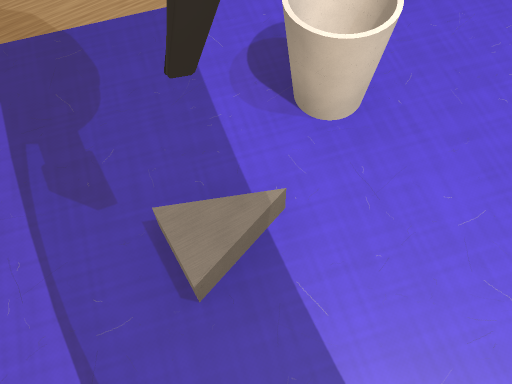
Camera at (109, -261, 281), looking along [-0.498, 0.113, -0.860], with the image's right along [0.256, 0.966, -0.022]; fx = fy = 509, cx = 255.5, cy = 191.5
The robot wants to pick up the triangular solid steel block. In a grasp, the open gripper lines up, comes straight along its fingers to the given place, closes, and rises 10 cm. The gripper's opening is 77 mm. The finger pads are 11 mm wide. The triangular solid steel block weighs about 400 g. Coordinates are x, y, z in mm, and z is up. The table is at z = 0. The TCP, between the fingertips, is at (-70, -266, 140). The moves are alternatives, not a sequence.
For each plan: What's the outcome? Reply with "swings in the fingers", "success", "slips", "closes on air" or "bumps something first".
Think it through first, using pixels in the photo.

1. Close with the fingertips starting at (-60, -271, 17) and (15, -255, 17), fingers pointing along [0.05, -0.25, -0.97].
Open fingertips: (178, 186) and (232, 294)
Their height above the table: 17 mm
Way in: clear.
The fingers overlap it by 9 mm from their tips.
Width at the pads: 45 mm
Once gripped, the pads press on it about 20° from head-on.
Weight: about 400 g
Center of mass: (213, 235)
The pads can hold that.
Answer: success

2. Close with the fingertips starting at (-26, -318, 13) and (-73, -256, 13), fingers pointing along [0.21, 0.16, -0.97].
Open fingertips: (111, 257) and (199, 167)
Their height above the table: 13 mm
Way in: clear.
The fingers overlap it by 10 mm from their tips.
They meet a corner or a slope.
That's too steep for friction to hold.
Answer: slips

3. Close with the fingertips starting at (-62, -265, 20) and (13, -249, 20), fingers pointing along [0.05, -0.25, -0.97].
Open fingertips: (188, 179) and (243, 286)
Their height above the table: 20 mm
Way in: clear.
The fingers overlap it by 6 mm from their tips.
Width at the pads: 39 mm
Once gripped, the pads press on it about 20° from head-on.
Weight: about 400 g
Center of mass: (213, 235)
The pads can hold that.
Answer: success
